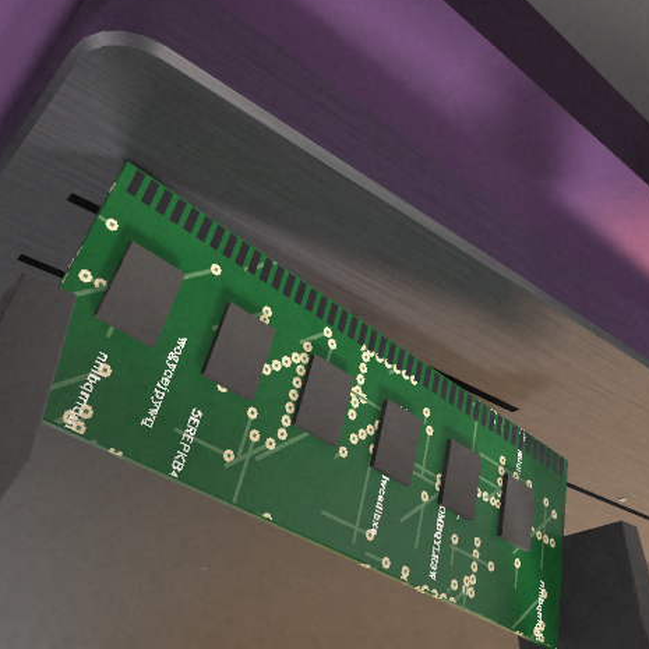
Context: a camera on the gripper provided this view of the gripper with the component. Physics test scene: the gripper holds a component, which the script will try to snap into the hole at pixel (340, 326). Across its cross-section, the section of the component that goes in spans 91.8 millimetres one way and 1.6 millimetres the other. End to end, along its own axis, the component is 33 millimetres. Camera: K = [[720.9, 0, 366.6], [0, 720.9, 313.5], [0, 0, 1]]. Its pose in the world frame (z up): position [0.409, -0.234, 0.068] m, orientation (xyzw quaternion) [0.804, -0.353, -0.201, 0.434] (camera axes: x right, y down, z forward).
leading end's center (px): (390,342)
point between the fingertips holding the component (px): (364,466)
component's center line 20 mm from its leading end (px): (363,464)
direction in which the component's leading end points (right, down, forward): [0.20, -0.82, 0.53]
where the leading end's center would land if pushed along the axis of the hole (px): (390,307)

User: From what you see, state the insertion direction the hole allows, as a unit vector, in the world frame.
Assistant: [0.00, 0.00, -1.00]

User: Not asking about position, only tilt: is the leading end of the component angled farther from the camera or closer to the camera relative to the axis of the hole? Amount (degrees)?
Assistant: 0.3° closer

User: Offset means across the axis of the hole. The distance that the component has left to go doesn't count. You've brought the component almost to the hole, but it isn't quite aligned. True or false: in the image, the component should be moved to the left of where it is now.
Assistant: True

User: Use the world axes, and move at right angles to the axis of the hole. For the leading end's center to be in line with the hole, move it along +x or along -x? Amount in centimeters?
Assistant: 0.97 cm -x

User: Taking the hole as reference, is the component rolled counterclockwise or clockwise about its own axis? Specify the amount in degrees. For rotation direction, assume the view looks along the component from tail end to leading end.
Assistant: 0.9° clockwise

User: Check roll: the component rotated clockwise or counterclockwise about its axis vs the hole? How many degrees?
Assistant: 0.9° clockwise

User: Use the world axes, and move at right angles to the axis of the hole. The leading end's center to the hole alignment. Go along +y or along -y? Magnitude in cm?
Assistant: 0.19 cm +y

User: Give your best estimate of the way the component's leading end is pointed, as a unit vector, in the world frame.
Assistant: [0.13, -0.14, -0.98]

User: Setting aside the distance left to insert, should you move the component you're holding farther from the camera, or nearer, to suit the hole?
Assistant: Farther

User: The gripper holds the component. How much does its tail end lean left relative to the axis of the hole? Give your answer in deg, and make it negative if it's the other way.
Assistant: 10.6
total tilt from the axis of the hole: 10.6°
